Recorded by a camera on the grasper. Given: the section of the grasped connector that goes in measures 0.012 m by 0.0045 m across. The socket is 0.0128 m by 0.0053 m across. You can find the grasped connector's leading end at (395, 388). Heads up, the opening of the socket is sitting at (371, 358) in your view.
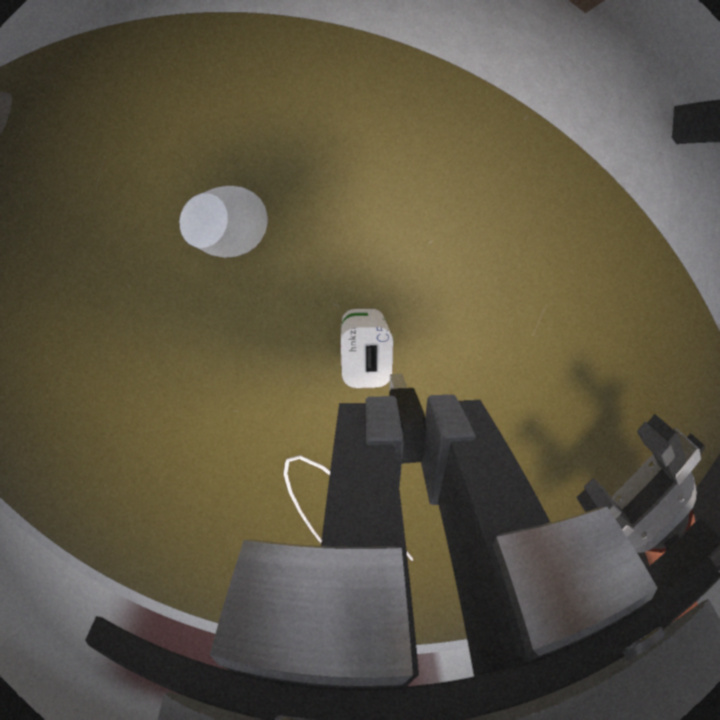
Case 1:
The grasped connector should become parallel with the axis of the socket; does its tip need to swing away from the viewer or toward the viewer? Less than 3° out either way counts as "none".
none
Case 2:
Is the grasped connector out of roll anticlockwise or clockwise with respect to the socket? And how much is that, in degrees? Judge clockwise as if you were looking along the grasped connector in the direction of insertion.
0°
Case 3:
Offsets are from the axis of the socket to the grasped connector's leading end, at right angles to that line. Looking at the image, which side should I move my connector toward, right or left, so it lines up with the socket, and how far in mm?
Left, 6.3 mm
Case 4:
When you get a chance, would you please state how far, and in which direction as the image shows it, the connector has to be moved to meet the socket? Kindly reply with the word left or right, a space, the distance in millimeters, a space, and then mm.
left 6.3 mm
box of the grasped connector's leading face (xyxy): [388, 373, 402, 403]
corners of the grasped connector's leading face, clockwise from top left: (389, 373), (402, 373), (401, 402), (388, 403)
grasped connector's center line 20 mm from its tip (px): (405, 421)
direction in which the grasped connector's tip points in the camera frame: [-0.05, -0.38, 0.92]
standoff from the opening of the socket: 28.4 mm
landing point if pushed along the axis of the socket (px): (385, 356)
